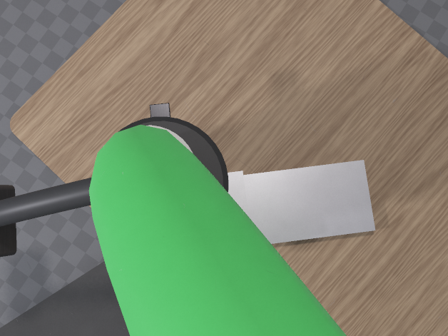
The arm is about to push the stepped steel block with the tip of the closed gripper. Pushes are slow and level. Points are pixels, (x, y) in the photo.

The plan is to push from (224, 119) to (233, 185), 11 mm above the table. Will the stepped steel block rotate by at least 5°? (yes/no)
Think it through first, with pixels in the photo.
In the photo, it goes mostly down.
The center of mass is at (261, 208).
The push's line passes left of the center of mass.
Pushing down, left of the center of mass, turns it counterclockwise.
Answer: yes
